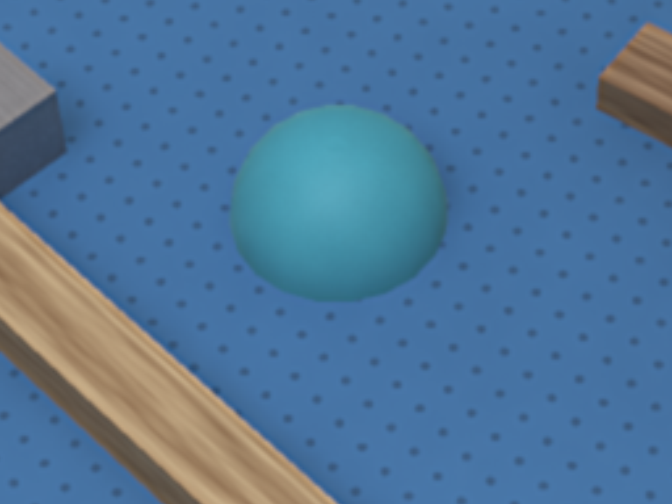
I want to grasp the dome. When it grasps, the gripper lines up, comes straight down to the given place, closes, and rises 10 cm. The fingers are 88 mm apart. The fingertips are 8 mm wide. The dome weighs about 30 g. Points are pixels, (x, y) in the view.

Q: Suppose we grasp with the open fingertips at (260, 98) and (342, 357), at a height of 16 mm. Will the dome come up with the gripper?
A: No
